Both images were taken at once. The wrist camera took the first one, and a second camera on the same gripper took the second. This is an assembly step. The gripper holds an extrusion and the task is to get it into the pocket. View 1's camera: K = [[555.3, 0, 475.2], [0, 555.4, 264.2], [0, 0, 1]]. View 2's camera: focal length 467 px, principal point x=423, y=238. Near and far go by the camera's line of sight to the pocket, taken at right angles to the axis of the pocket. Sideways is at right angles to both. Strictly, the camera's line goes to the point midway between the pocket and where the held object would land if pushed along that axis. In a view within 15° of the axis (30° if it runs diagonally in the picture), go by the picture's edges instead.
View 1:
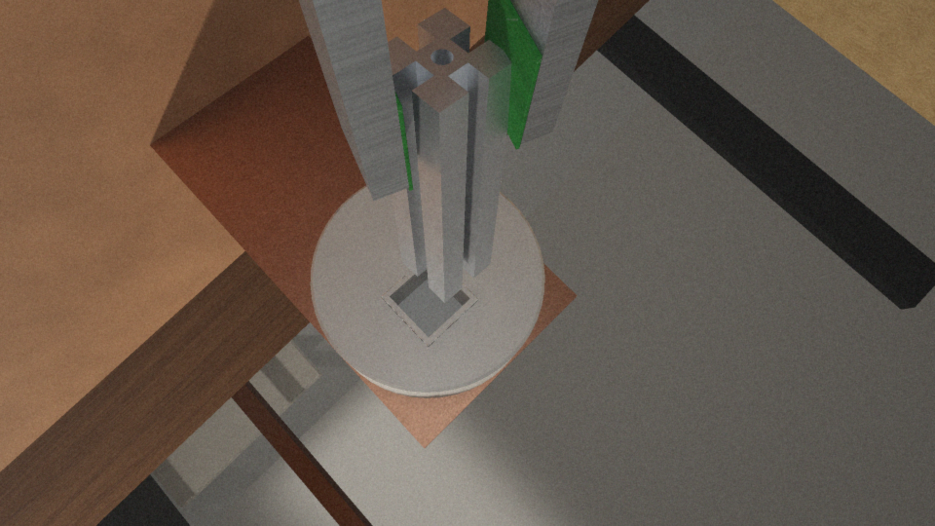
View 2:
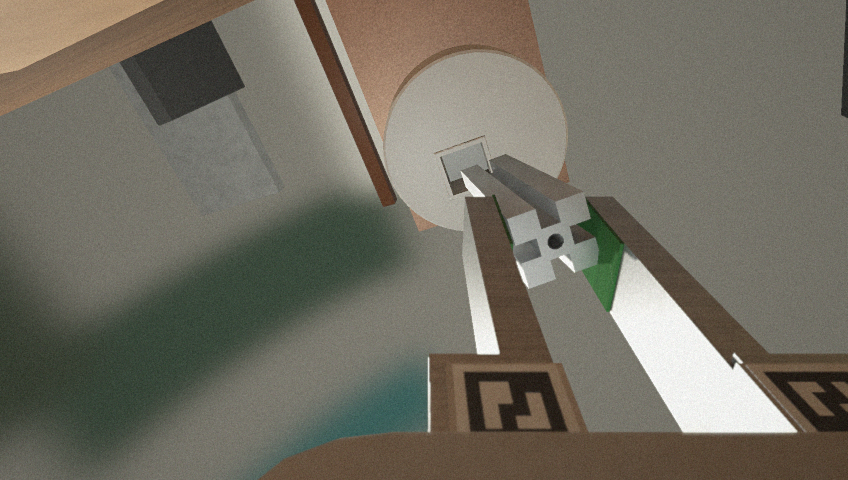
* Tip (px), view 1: x=446, y=262
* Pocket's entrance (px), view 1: x=429, y=297
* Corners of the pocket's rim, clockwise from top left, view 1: x=389, y=296, x=431, y=259, x=470, y=298, x=428, y=337
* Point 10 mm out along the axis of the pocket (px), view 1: x=429, y=290
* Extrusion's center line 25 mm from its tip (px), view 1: x=445, y=220
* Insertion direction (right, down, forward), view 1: [-0.07, 0.30, 0.95]
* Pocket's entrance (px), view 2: x=467, y=169
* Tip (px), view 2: x=490, y=184
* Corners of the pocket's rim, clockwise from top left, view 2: x=439, y=156, x=481, y=142, x=494, y=181, x=453, y=195
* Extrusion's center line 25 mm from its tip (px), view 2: x=503, y=196
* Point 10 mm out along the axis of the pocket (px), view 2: x=469, y=176
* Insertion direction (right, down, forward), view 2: [-0.01, -0.45, 0.89]
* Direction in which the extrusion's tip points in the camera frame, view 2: [-0.06, -0.29, 0.96]
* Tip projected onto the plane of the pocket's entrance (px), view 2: x=482, y=165
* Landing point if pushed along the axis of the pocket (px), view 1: x=445, y=285

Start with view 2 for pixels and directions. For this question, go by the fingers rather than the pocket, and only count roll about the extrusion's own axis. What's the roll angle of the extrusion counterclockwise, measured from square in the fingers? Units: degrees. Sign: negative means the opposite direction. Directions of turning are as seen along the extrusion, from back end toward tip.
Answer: 19.8

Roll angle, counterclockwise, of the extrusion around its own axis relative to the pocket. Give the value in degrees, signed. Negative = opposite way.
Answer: -0.4

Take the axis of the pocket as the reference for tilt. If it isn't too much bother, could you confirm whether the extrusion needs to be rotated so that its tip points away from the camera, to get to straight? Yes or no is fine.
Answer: No

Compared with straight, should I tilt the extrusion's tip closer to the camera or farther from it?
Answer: Closer to the camera.

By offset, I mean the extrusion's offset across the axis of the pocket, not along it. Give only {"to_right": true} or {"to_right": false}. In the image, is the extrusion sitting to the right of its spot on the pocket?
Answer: {"to_right": true}

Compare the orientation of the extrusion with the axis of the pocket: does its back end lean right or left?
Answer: Right

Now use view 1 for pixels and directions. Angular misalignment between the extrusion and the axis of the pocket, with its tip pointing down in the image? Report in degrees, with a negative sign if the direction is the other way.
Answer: 10.3

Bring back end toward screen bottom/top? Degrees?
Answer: Toward screen bottom, 10.3°
